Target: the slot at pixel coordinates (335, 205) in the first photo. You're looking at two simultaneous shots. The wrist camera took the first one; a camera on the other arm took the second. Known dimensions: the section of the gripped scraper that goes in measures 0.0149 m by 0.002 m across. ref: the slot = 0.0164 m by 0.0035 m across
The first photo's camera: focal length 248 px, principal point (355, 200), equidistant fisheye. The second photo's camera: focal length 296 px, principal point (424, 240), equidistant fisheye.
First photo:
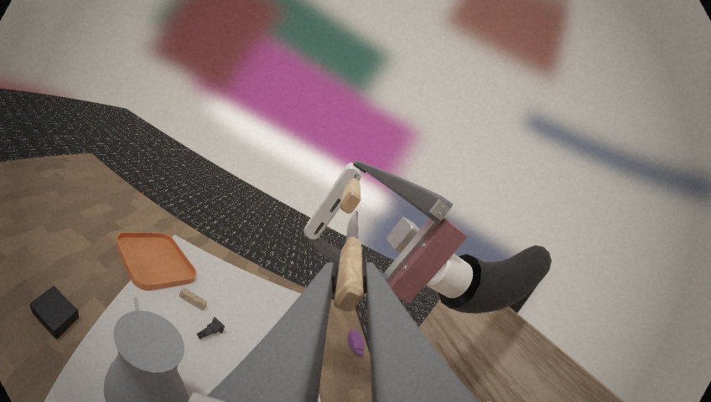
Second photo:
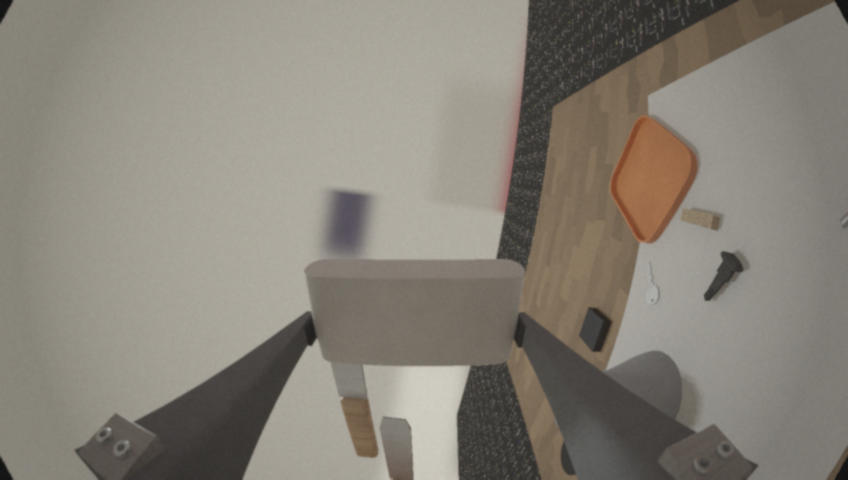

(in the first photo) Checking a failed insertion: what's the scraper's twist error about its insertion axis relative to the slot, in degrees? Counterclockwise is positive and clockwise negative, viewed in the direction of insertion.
5°
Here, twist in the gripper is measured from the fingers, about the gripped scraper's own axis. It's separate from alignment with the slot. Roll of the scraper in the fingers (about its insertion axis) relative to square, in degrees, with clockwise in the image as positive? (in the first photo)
30°
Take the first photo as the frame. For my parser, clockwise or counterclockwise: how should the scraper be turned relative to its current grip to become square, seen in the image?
counterclockwise
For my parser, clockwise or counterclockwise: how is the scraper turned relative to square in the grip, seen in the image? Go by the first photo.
clockwise
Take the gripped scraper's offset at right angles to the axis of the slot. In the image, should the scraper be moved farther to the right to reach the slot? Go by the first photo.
No
